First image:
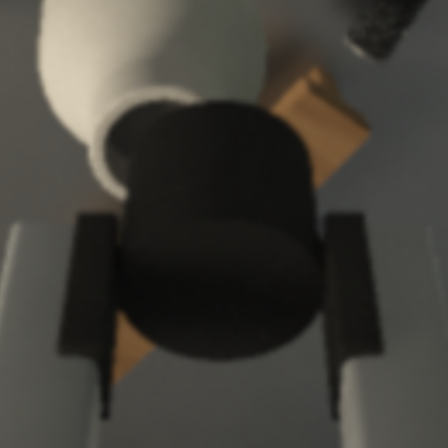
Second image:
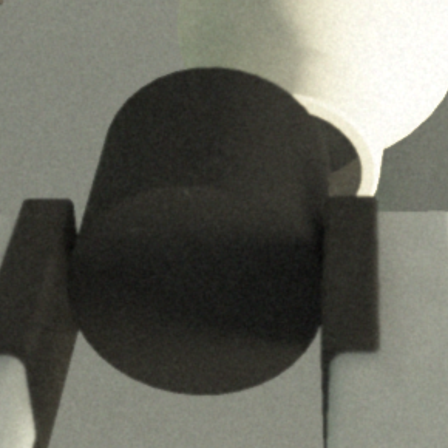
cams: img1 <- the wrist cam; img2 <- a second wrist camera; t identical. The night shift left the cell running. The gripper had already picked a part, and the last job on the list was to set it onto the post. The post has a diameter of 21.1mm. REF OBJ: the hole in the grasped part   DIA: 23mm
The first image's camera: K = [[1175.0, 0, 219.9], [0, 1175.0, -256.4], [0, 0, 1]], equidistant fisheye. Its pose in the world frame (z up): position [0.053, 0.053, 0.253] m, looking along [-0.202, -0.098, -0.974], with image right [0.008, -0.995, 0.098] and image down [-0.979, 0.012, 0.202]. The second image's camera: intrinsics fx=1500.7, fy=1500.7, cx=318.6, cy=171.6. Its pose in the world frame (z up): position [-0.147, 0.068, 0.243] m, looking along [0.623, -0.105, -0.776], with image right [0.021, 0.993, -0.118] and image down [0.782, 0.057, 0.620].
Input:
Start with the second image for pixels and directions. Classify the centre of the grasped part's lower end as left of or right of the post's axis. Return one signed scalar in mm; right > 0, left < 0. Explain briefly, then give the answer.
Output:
Leading end at (216, 166), post at (289, 168)
Gap along the axis ≈ 3.0 mm
Pushed straight on, it lands at (220, 150)
Its miss has a component of 71.1 px left
Scale that way ≈ 8.5 px/mm
Offset = 71.1 / 8.5 = 8.4 mm
So: -8.4
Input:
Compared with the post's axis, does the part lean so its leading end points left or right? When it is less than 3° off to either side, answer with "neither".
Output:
Left
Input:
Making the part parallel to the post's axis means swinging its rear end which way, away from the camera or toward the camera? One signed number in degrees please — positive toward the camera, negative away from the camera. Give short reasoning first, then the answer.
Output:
If it were straight, the part would be seen about 40° from end-on
It's seen about 32° from end-on
Its rear end leans 40 - 32 = 8° toward the camera, so its leading end points away from the camera
So: -8
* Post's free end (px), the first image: (162, 150)
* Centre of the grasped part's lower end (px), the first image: (220, 171)
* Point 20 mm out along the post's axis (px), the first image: (171, 229)
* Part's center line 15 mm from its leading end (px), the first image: (220, 241)
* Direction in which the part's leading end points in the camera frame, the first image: [0.00, -0.32, 0.95]
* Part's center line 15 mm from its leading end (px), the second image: (204, 238)
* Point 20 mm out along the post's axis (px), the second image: (264, 283)
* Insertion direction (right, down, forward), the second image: [0.12, -0.62, 0.78]
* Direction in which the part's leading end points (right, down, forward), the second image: [0.02, -0.52, 0.85]
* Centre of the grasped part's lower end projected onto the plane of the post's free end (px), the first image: (218, 160)
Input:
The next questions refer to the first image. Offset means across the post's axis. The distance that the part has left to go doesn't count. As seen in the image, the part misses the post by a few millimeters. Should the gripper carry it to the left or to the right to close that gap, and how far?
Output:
To the left, 7.8 mm
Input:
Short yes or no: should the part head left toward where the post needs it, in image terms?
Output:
Yes
